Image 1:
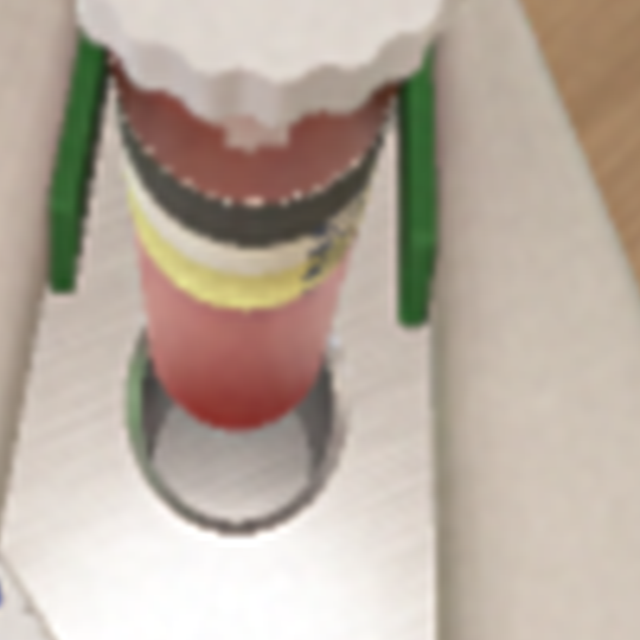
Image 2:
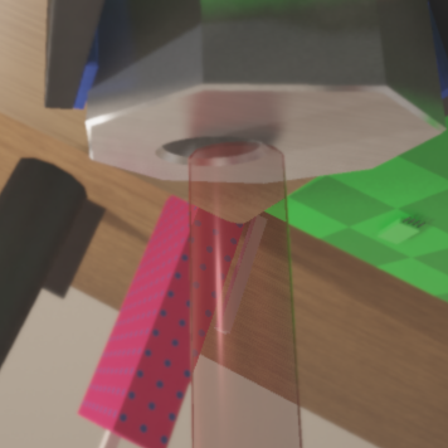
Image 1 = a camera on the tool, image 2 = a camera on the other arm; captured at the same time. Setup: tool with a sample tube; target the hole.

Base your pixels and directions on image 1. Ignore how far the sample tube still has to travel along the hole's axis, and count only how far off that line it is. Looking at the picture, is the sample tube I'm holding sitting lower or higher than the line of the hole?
higher
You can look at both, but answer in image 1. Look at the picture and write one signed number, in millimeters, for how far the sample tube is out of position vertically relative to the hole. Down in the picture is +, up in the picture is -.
-5.5 mm
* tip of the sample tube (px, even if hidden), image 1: (237, 327)
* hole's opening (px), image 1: (237, 396)
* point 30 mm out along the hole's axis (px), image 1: (242, 334)
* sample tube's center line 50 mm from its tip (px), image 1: (246, 191)
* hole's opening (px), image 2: (210, 152)
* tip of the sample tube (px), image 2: (234, 153)
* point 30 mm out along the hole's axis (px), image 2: (214, 309)
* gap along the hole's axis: 1.3 mm
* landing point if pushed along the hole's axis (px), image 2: (234, 147)
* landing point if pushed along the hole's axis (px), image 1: (237, 329)
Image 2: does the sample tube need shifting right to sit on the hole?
no
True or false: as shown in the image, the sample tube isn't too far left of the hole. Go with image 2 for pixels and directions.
True
